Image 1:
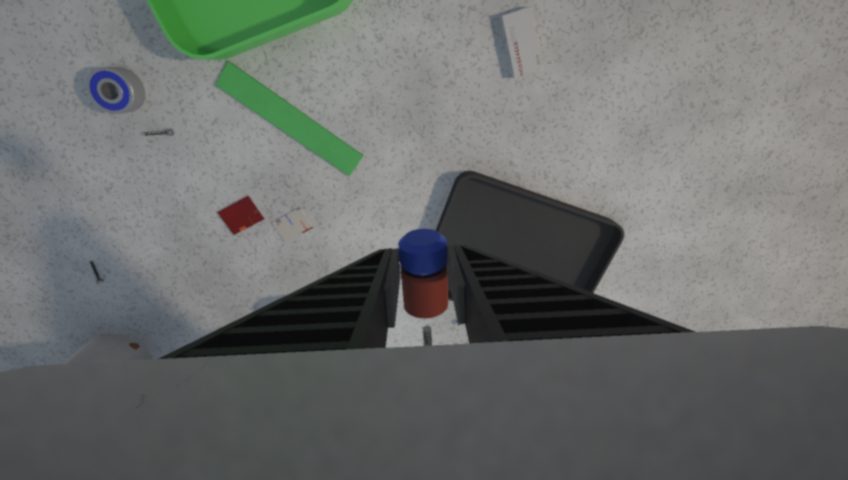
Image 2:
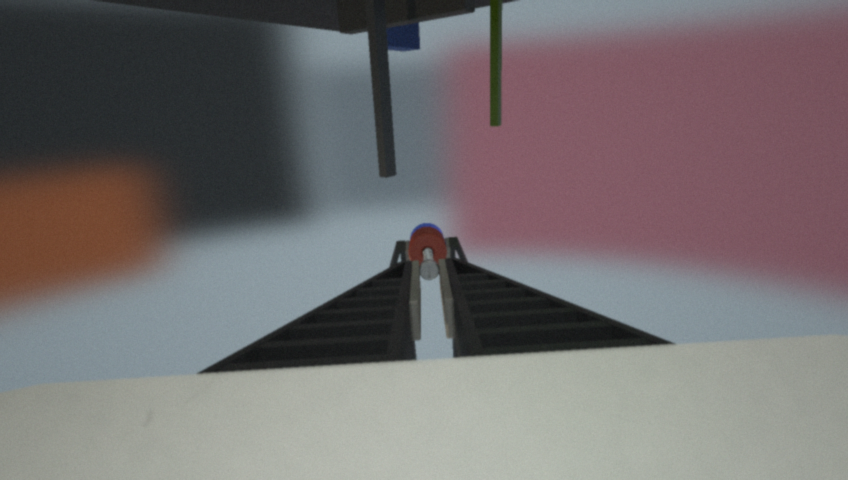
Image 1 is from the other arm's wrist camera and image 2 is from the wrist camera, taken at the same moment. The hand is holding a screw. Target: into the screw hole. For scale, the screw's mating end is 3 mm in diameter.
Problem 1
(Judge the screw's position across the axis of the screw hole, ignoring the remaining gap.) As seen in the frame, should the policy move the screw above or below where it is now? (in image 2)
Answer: Below
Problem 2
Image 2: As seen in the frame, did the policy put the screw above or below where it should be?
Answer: Above
